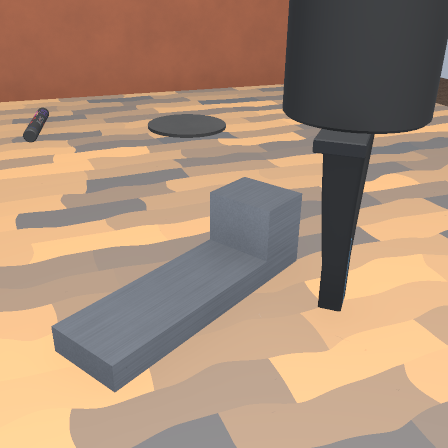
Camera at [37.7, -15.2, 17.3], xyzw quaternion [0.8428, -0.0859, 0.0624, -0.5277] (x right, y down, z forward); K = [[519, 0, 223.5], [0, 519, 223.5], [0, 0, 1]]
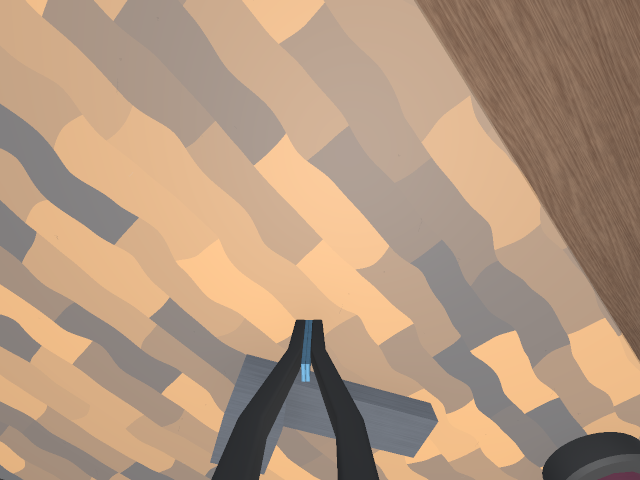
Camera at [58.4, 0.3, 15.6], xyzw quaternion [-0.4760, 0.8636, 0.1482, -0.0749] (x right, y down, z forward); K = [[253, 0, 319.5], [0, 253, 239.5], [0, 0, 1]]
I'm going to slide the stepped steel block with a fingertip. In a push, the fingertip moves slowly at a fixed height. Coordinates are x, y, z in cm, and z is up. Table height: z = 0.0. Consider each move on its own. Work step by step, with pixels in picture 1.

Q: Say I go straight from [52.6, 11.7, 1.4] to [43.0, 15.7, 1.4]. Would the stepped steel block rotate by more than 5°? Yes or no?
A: Center of mass: [215, 262]
Path: [358, 247] to [201, 232]
Looking along the push, its line passes 4.1 cm right of the center of mass.
Pushing on the right turns it counterclockwise.
Answer: Yes

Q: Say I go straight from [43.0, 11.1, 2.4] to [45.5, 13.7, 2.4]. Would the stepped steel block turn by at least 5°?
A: Center of mass: [215, 262]
Path: [214, 252] to [244, 229]
Looking along the push, its line passes 0.1 cm right of the center of mass.
That leaves almost no lever to turn it.
Answer: No.
